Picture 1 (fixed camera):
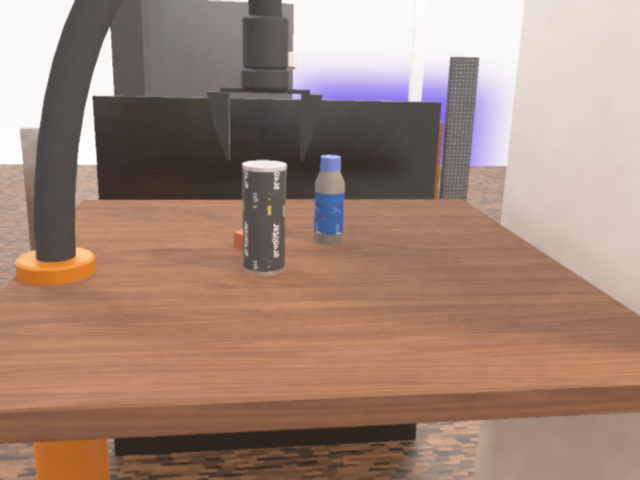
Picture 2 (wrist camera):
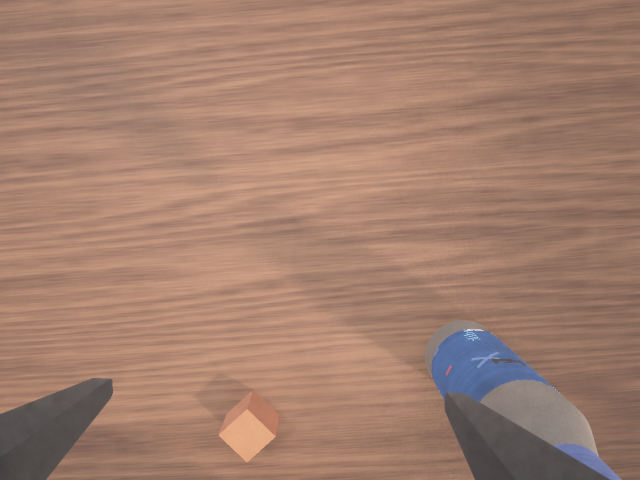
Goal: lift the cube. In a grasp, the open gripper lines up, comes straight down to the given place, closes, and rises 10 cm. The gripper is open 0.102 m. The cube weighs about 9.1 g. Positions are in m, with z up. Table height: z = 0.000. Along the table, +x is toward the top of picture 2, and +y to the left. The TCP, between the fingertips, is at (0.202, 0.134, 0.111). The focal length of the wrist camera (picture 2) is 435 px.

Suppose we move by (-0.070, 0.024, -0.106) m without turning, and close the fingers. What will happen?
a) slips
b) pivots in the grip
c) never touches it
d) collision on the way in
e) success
e
